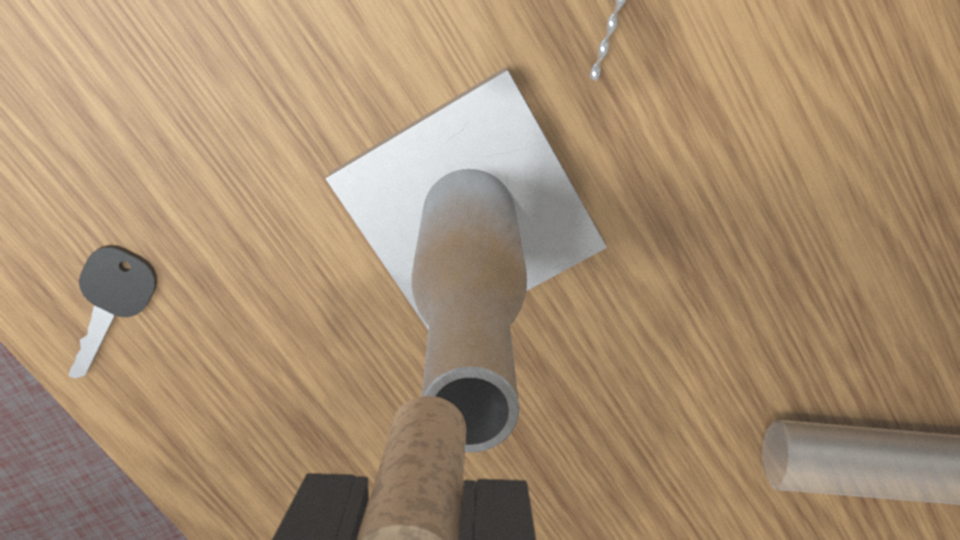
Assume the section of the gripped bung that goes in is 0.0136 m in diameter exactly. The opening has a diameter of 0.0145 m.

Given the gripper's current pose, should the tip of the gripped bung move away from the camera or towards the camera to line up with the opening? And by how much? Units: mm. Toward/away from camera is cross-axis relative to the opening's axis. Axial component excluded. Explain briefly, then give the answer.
Tip at [429, 428], opening at [470, 411]
Gap along the axis ≈ 9.1 mm
Pushed straight in, it lands at [431, 401]
Its miss has a component of 8.6 px towards the camera
Scale that way ≈ 4.69 px/mm
Offset = 8.6 / 4.69 = 1.8 mm
Final answer: Away, 1.8 mm
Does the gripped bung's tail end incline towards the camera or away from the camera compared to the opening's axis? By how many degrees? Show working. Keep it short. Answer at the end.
If it were straight, the gripped bung would be seen about 33° from end-on
It's seen about 31° from end-on
Its tail end leans 33 - 31 = 2° towards the camera, so its tip points away from the camera
Final answer: Towards, 2°
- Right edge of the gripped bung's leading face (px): [465, 430]
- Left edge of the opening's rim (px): [431, 410]
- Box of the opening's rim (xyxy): [431, 377, 508, 444]
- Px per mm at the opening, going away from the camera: 4.7
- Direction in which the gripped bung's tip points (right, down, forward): [0.03, -0.33, 0.94]
